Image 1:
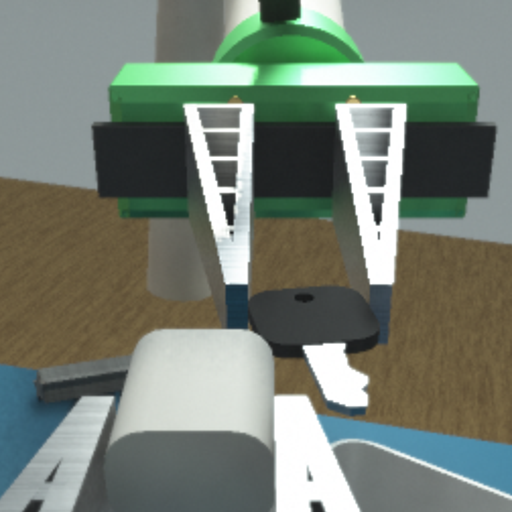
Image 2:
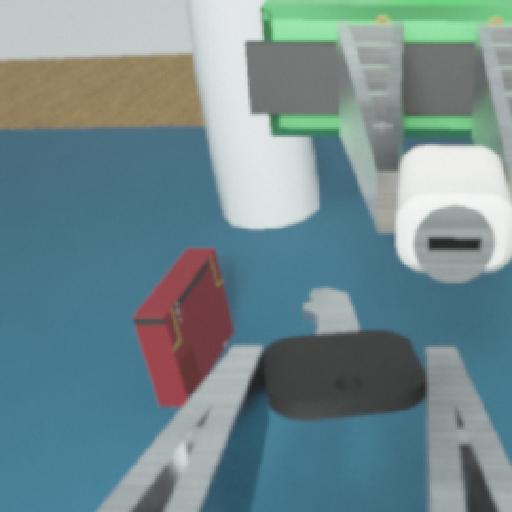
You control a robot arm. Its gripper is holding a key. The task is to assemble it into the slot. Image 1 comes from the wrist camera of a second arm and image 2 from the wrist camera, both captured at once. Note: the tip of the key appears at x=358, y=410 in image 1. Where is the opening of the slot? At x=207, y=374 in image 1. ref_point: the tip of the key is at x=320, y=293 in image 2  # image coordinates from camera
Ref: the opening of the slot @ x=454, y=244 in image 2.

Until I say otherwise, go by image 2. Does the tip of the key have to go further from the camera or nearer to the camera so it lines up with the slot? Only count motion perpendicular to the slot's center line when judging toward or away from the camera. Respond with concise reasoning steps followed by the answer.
Image 2: tip at x=320, y=293, slot at x=454, y=244
Image 1: tip at x=358, y=410, slot at x=207, y=374
Let g be the gap along the axis, d the offset away from image 2's camera, and s the offset to the right in image 2
s ≈ -23.5 mm
In image 2 it looks 6.0 mm out along the axis: 0.37 g + 0.91 d + 0.18 s = 6.0
In image 1 it looks -2.8 mm out along the axis: 0.46 g - 0.87 d - 0.18 s = -2.8
Solving: g = 3.4 mm, d = 9.9 mm
Final answer: nearer
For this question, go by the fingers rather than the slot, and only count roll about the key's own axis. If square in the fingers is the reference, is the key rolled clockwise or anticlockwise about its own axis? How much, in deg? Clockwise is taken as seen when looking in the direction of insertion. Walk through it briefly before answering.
Across its tip, its midline runs from x=313, y=294 to x=328, y=293
Square in the fingers, that would run from x=313, y=294 to x=328, y=293
So it's rolled about 0°
Final answer: 0°
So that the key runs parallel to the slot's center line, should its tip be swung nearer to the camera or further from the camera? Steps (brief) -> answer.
Tip at x=320, y=293
30 mm back along its center line: x=341, y=364
If it were straight, that would be at x=303, y=377
The difference has a component of 12.7 px nearer to the camera
At about 5.7 px/mm, that's 12.7 / 5.7 = 2.2 mm
Its rear end leans asin(2.2 / 30) = 4° that way, so its tip points further from the camera
Final answer: nearer
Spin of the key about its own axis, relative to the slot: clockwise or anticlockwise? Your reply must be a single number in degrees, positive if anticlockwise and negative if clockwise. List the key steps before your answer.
Across its tip, its midline runs from x=313, y=294 to x=328, y=293
Matched to the slot, that would run from x=313, y=294 to x=328, y=293
So it's rolled about 0°
Final answer: 0
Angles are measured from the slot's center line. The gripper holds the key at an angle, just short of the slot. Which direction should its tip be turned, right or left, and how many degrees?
Right, 11 degrees
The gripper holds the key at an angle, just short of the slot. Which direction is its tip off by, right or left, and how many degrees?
Left, 11 degrees
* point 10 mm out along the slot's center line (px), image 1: x=210, y=347
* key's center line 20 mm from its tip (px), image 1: x=328, y=351
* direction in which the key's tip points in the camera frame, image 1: [0.19, 0.58, -0.79]
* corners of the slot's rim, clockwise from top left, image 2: x=427, y=237, x=481, y=237, x=480, y=251, x=427, y=251
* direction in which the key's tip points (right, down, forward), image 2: [-0.20, -0.48, 0.86]
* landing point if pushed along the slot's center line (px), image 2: x=322, y=286
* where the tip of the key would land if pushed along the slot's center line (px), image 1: x=360, y=421
